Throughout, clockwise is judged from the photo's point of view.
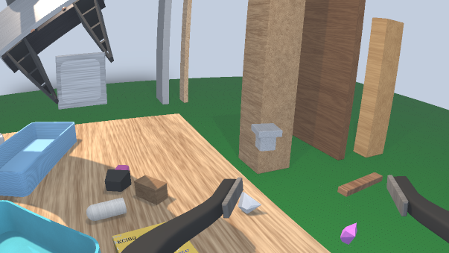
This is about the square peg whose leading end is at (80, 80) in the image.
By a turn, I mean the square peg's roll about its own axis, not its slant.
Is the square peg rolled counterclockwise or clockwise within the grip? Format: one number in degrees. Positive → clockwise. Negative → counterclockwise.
30.9
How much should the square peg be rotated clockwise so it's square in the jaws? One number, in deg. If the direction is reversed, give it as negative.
-30.9
